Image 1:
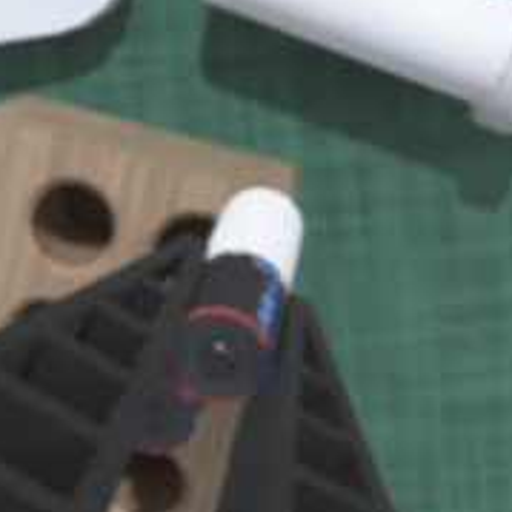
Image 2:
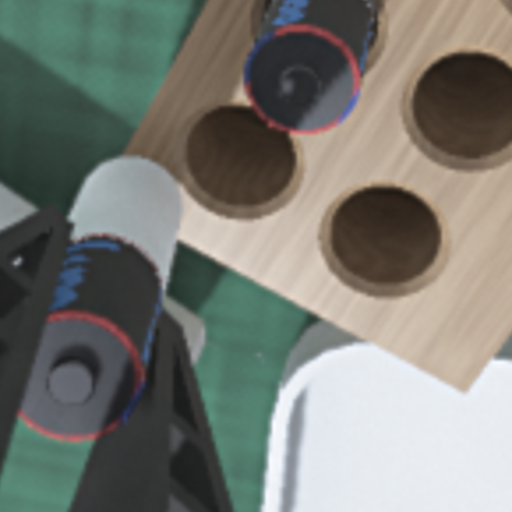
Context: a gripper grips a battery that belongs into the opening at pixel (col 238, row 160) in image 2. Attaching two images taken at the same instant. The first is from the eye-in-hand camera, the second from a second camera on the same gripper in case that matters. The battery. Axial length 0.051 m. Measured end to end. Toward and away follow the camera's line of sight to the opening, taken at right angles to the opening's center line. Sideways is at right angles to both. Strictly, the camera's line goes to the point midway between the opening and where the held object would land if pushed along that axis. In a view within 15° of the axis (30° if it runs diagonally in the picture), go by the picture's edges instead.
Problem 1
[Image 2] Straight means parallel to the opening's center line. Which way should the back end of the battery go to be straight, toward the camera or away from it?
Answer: Away from the camera, by 9°.

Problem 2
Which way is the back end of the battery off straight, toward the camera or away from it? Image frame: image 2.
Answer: Toward the camera, by 9°.

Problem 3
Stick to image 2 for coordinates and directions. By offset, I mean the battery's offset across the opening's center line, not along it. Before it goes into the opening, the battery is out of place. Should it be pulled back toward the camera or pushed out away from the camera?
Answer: Pulled back

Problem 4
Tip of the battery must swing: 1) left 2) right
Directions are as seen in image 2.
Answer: 2
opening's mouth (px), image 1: (194, 260)
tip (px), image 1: (261, 227)
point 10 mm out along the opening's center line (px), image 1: (189, 273)
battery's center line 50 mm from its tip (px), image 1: (217, 357)
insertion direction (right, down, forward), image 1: [-0.09, -0.05, 0.99]
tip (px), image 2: (131, 205)
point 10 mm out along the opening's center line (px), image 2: (226, 192)
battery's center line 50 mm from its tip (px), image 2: (72, 378)
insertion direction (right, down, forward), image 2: [0.12, -0.31, 0.94]
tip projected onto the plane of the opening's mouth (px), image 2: (142, 183)
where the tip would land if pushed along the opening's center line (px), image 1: (262, 219)
